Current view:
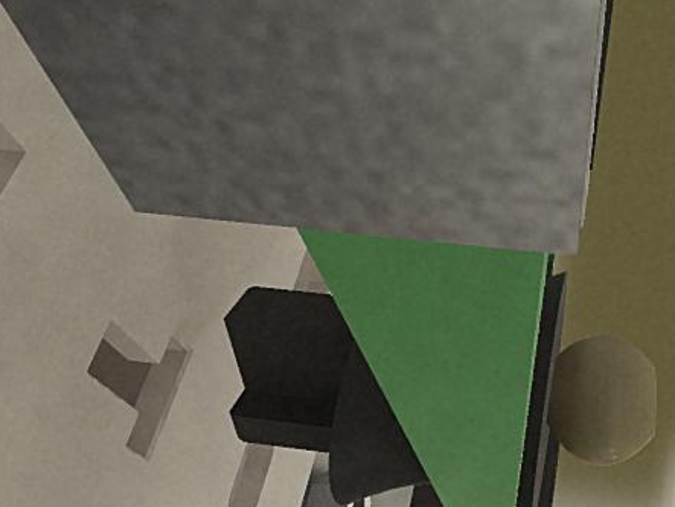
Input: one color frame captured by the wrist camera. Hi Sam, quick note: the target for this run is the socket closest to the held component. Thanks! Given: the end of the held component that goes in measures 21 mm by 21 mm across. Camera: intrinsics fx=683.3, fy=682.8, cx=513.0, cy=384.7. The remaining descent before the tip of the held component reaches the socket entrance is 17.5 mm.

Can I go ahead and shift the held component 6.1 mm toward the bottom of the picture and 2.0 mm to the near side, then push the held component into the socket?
Not yet. Turn the held component 23° counterclockwise, as seen from its back end. Then make that move, and slide it straight in.
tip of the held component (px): (249, 352)
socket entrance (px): (139, 376)
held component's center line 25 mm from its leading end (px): (395, 369)
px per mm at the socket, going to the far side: 3.8
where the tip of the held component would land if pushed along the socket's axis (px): (151, 341)
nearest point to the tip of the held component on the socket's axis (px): (239, 388)
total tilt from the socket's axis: 0°
